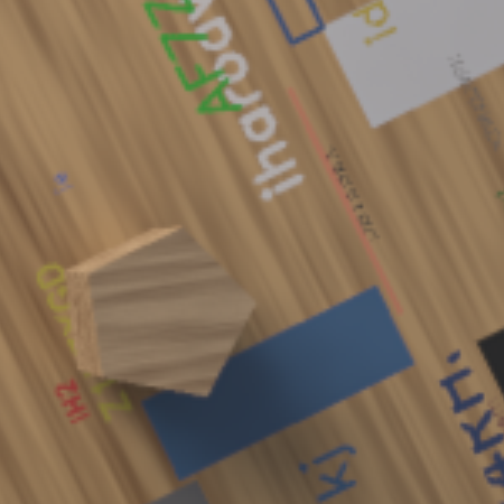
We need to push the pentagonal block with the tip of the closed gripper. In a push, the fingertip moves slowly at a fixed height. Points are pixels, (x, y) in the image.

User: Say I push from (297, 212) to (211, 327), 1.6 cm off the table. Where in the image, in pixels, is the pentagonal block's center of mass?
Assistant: (151, 313)

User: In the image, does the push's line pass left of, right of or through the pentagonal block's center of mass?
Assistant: Right of it

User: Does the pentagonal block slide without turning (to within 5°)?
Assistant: No
